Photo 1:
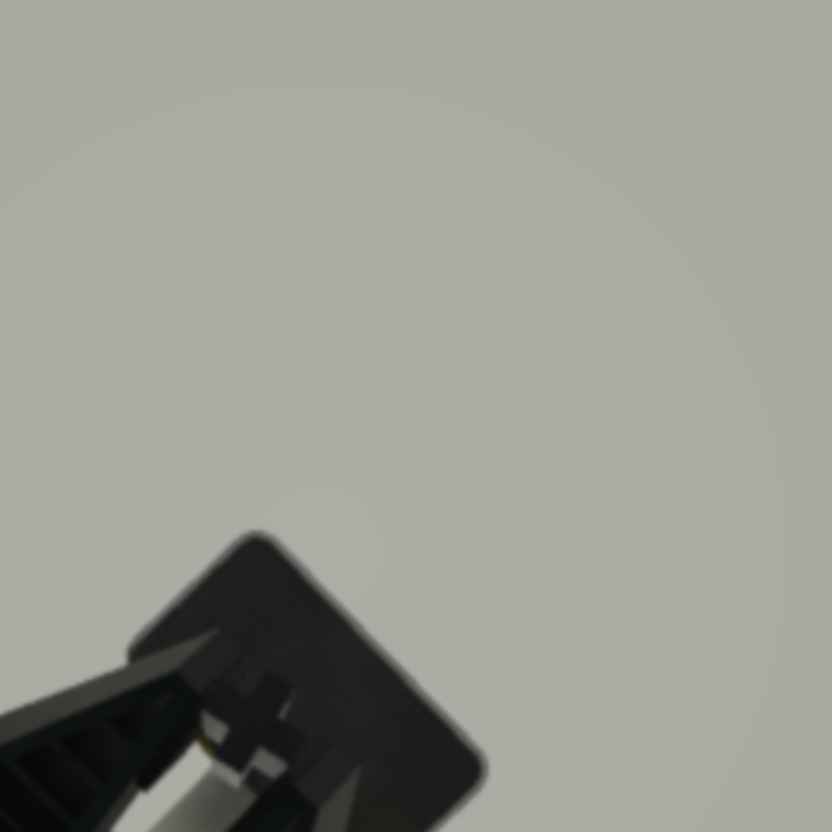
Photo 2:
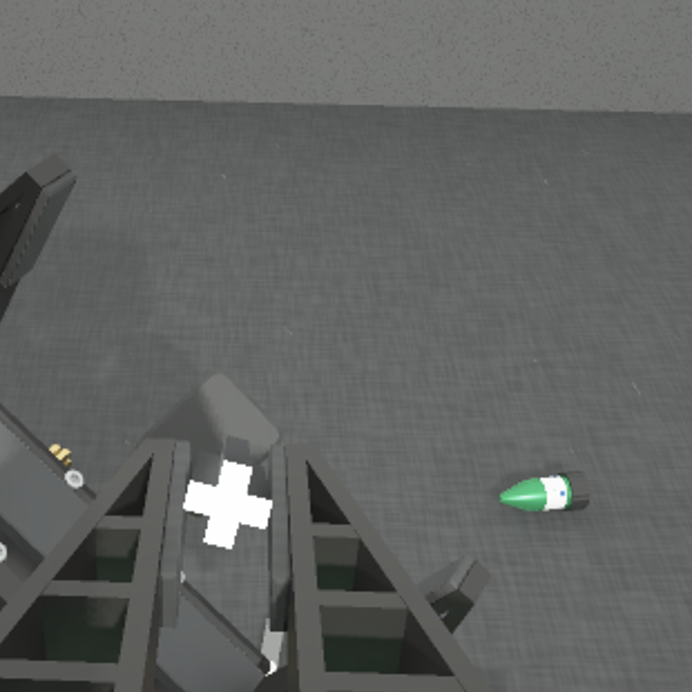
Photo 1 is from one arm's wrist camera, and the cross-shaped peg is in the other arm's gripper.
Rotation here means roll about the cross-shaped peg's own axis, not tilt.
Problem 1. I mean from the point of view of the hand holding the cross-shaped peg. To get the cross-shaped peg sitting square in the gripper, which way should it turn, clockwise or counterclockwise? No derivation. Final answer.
counterclockwise

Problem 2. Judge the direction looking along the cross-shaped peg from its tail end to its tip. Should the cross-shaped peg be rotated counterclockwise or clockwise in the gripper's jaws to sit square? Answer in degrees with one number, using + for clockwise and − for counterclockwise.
-11.8

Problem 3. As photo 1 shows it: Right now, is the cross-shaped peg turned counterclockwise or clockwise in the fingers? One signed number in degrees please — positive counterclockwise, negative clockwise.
11.8
